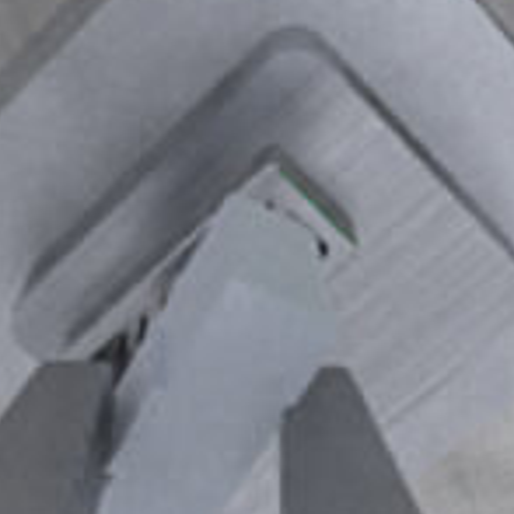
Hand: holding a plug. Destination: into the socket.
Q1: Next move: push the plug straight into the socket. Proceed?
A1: No. Turn the plug 17° clockwise, as seen from its back end. Shift the plug 8.0 mm away from the camera. Then slide it straight in.
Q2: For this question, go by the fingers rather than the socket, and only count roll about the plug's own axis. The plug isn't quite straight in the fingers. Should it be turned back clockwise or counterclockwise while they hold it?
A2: It should be turned back counterclockwise, 28 degrees.
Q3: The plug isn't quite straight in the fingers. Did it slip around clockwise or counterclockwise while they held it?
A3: It slipped around clockwise, 28 degrees.
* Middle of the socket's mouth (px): (203, 309)
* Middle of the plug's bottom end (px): (197, 341)
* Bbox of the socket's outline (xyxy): [78, 189, 333, 417]
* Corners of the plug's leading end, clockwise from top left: (231, 188), (320, 233), (168, 474), (85, 440)
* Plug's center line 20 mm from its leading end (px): (192, 443)
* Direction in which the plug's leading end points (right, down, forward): [-0.05, -0.52, 0.85]
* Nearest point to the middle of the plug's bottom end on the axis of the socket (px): (194, 401)
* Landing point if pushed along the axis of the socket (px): (205, 255)
